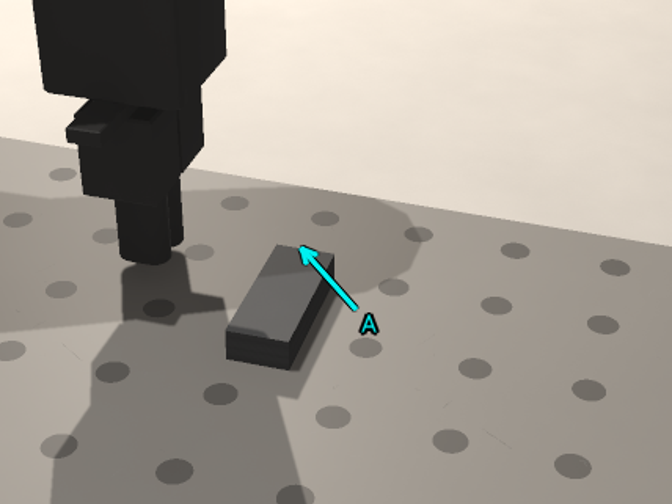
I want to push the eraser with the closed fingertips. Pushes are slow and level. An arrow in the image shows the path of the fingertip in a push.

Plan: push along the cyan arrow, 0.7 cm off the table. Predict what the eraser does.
It slides, and turns counterclockwise by about 30° (seen from above).
